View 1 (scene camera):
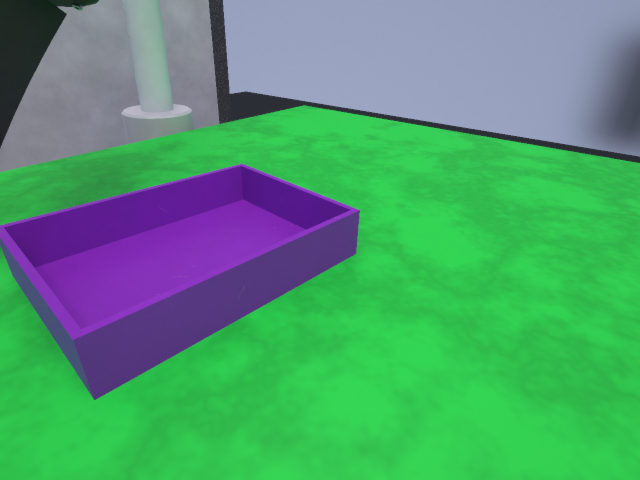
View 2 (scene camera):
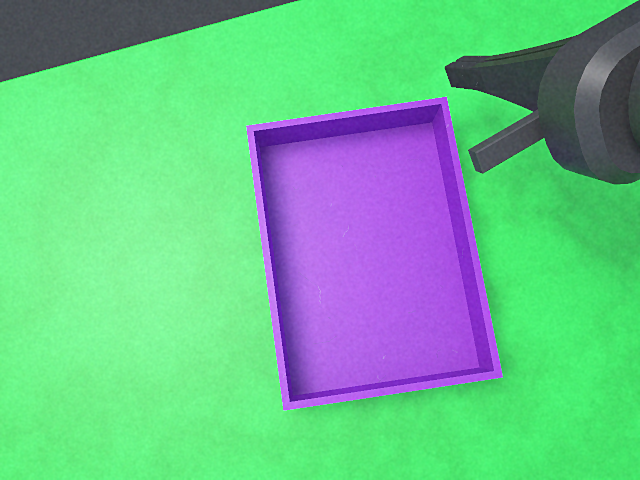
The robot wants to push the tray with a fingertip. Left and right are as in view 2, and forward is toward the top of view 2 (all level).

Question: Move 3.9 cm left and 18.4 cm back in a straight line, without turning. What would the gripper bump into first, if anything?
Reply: Nothing
